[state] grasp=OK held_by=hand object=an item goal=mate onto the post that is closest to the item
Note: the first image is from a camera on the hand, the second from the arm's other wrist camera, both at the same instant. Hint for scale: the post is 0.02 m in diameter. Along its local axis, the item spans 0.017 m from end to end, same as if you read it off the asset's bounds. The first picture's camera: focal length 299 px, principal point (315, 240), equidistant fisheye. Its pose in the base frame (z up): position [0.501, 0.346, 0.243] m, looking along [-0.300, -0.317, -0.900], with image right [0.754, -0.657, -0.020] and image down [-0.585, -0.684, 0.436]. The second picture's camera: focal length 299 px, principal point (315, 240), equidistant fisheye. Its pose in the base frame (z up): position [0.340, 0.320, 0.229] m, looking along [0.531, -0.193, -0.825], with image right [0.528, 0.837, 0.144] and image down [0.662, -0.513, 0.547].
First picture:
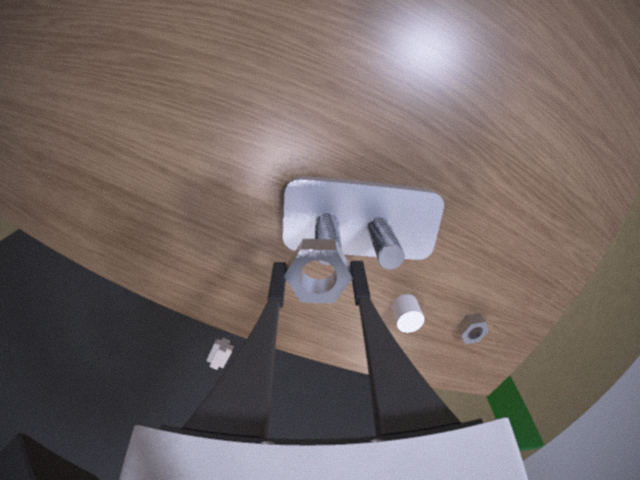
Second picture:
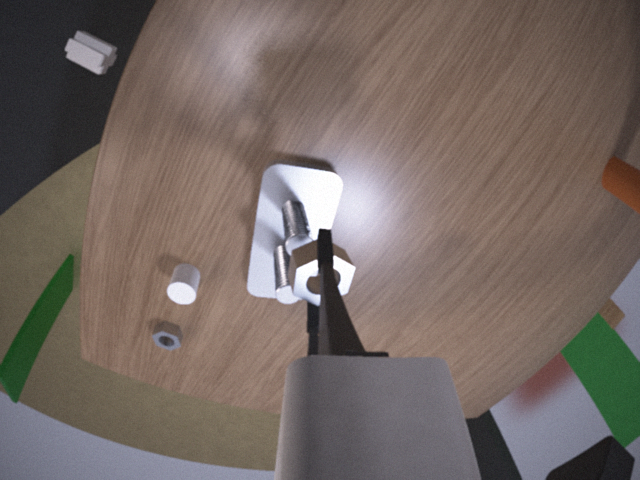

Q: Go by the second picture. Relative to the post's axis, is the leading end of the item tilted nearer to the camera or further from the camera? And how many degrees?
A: 2° nearer
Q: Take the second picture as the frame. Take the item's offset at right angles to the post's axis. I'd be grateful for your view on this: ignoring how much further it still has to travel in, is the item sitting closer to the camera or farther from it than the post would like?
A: closer
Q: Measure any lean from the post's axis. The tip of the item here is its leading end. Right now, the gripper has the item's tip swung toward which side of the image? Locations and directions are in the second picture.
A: Left
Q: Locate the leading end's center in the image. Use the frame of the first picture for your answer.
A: (318, 264)
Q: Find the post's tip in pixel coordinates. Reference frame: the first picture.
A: (328, 253)
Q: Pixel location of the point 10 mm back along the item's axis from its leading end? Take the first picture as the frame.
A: (318, 271)
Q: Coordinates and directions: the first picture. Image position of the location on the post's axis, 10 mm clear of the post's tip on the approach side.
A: (328, 260)
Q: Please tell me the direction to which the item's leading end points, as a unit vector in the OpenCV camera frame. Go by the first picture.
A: [0.02, -0.34, 0.94]
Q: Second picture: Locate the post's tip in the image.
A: (300, 246)
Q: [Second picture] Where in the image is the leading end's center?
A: (316, 262)
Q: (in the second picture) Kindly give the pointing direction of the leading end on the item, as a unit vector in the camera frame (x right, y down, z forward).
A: [-0.24, -0.55, 0.80]
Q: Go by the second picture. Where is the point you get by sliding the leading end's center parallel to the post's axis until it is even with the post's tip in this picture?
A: (310, 239)
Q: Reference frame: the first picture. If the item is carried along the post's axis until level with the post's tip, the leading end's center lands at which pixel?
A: (318, 245)
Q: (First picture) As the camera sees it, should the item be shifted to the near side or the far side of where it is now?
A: the far side
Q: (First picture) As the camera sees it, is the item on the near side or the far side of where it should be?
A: the near side
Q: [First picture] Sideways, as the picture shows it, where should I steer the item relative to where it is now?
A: Further right
